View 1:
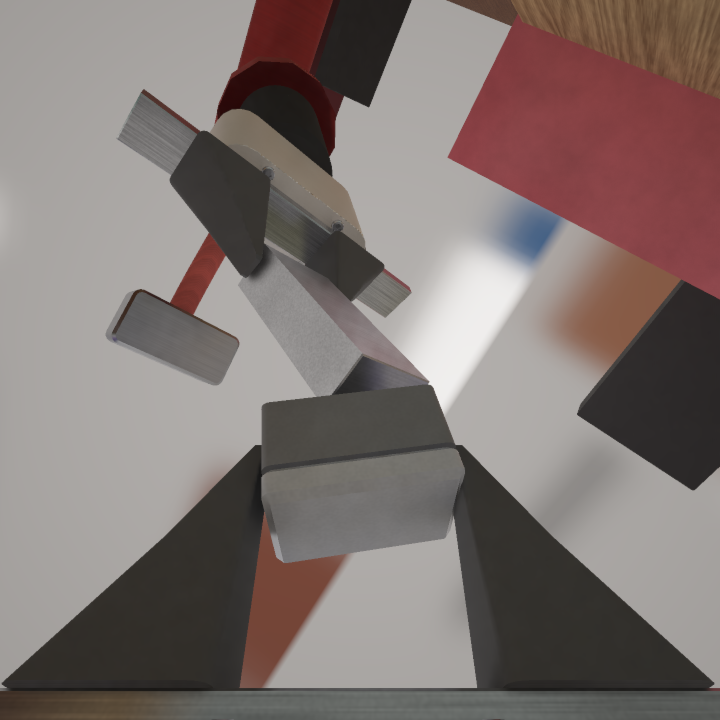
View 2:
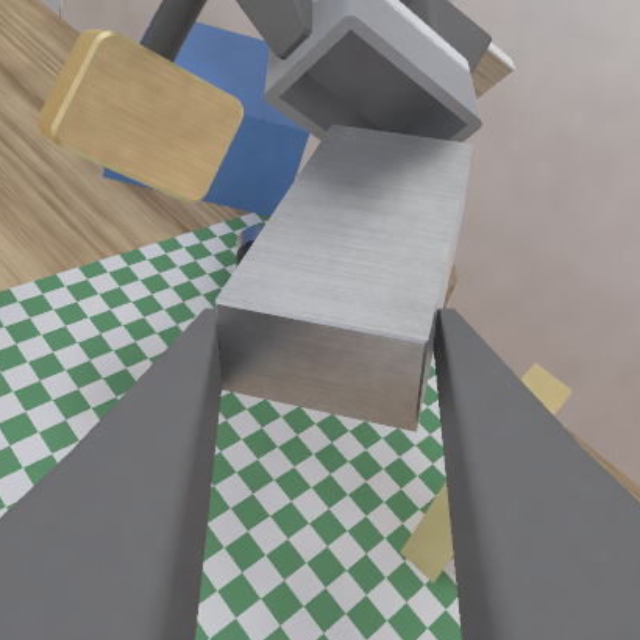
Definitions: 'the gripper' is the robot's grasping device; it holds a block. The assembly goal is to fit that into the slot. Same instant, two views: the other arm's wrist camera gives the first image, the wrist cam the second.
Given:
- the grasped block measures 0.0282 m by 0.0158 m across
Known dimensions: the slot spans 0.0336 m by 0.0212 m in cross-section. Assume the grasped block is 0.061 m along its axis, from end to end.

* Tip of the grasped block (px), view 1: (380, 394)
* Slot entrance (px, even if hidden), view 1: (350, 431)
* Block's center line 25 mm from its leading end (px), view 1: (334, 339)
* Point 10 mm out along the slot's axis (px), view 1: (344, 401)
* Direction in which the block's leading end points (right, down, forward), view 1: [0.50, 0.57, -0.65]
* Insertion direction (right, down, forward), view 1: [0.16, 0.66, -0.73]
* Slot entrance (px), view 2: (375, 111)
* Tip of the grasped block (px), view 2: (398, 168)
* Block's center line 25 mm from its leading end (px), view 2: (373, 230)
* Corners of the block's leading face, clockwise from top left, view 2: (332, 123), (472, 143), (463, 212), (330, 191)
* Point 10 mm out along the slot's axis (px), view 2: (377, 142)
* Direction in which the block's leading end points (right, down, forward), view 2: [0.24, -0.45, 0.86]
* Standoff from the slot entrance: 8.3 mm
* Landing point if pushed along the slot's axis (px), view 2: (395, 142)
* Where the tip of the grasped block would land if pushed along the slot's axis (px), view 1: (387, 419)

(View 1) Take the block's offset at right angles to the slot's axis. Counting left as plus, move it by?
9.3 mm

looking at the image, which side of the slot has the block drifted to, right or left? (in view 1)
right

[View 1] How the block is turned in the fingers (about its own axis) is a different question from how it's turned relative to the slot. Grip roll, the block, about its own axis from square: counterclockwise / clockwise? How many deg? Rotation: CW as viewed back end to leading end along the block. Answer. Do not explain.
2° clockwise

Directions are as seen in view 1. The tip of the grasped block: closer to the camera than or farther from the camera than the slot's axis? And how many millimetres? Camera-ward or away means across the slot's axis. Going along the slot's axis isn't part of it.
1.4 mm closer

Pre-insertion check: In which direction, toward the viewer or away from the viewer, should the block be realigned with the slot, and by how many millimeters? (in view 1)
Away from the viewer, 1.4 mm

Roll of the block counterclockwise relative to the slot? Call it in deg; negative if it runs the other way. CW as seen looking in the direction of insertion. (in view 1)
+42

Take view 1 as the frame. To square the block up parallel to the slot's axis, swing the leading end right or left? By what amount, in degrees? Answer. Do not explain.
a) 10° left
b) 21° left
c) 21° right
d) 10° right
b

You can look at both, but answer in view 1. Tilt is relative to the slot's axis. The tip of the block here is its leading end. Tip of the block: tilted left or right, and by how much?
Right by 21°

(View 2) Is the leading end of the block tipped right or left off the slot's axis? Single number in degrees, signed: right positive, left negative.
+13

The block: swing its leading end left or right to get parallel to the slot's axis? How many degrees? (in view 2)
13° left
